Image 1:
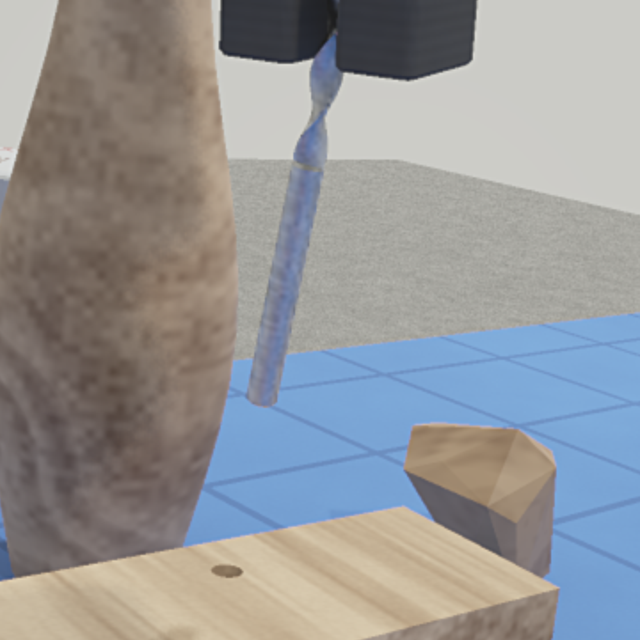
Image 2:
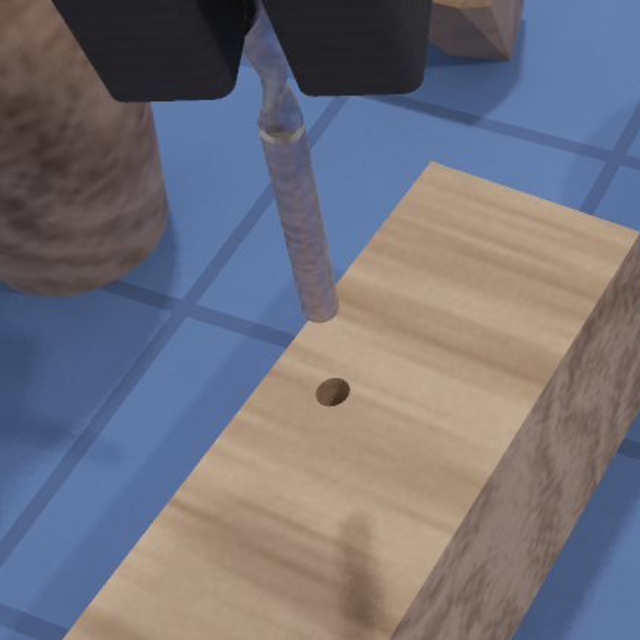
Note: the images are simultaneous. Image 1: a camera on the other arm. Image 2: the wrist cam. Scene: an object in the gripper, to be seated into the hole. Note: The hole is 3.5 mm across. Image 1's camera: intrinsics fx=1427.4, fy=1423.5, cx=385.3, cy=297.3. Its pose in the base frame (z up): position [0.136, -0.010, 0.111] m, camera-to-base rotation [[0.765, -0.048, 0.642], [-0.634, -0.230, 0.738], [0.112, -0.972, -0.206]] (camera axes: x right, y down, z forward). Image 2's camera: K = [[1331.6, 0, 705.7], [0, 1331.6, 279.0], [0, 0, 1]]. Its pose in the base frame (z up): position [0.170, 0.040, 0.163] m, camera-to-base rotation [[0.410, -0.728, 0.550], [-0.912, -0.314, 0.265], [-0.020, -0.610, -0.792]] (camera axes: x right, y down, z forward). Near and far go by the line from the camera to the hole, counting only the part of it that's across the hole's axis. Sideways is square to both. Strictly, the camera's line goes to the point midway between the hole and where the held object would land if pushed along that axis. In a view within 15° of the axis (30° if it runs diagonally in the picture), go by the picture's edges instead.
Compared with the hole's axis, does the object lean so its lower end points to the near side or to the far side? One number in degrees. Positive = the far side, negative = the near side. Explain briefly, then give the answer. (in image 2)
Lower end at (321, 309)
30 mm back along its center line: (271, 80)
If it were straight, that would be at (213, 53)
The difference has a component of 39.5 px to the near side
At about 9.67 px/mm, that's 39.5 / 9.67 = 4.1 mm
Its rear end leans asin(4.1 / 30) = 8° that way, so its lower end points to the far side
So: 8
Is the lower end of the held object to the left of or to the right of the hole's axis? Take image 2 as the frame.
right
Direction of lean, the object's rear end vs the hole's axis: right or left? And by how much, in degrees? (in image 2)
5° right
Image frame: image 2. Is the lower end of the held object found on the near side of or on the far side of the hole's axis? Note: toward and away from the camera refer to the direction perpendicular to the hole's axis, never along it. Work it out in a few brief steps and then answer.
Image 2: lower end at (321, 309), hole at (332, 392)
Image 1: lower end at (260, 401), hole at (227, 571)
Let g be the gap along the axis, d the offset away from image 2's camera, and s the offset to the right in image 2
s ≈ 2.0 mm
In image 2 it looks 7.0 mm out along the axis: 0.59 g + 0.8 d - 0.01 s = 7.0
In image 1 it looks 16.9 mm out along the axis: 0.92 g + 0.4 d - 0.01 s = 16.9
Solving: g = 21.5 mm, d = -7.0 mm
So: near side
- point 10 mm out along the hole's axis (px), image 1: (235, 483)
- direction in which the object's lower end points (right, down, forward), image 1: [-0.21, 0.92, 0.33]
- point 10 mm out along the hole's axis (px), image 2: (307, 335)
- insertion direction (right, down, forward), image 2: [0.02, 0.61, 0.79]
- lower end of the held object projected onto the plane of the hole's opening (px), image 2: (374, 436)
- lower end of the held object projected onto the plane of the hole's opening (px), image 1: (241, 600)
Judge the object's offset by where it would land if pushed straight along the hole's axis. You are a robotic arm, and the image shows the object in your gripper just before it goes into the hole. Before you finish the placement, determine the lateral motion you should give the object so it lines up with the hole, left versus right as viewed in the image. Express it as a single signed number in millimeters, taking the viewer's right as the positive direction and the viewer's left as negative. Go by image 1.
-1.8 mm
